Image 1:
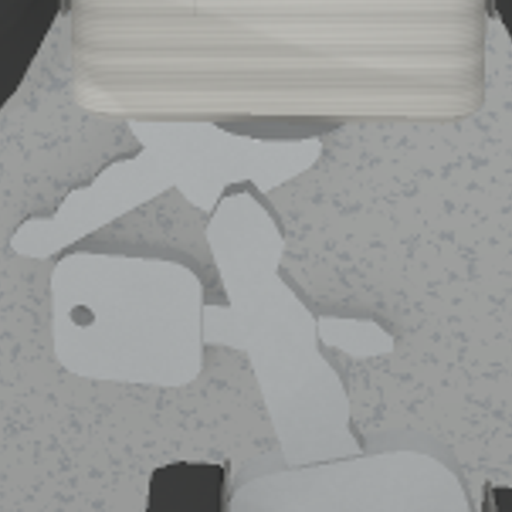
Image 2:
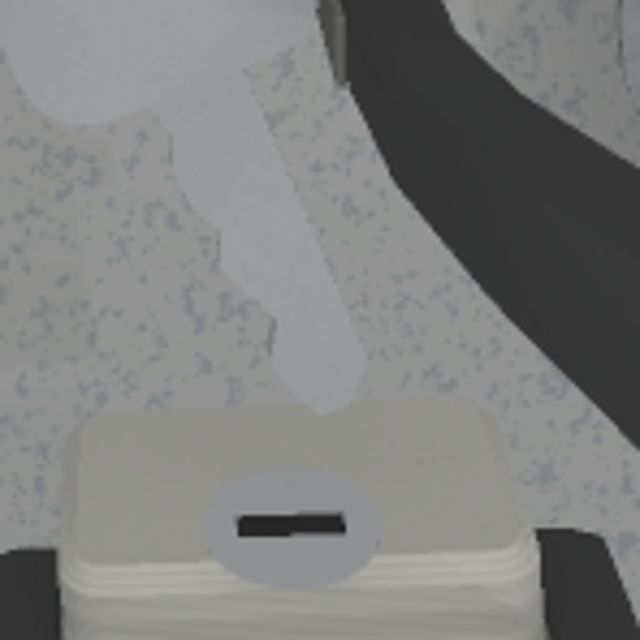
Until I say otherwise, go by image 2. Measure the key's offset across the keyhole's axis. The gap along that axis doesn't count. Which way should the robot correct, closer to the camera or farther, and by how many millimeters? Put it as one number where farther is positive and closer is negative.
-2 mm

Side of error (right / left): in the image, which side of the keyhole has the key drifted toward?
Right

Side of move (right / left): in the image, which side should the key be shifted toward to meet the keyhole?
Left

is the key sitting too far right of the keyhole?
yes

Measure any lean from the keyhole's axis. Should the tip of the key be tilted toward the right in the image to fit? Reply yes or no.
no

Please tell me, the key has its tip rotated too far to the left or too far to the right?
Too far to the right.

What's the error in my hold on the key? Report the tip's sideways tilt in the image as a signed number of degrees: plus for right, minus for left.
17.3°
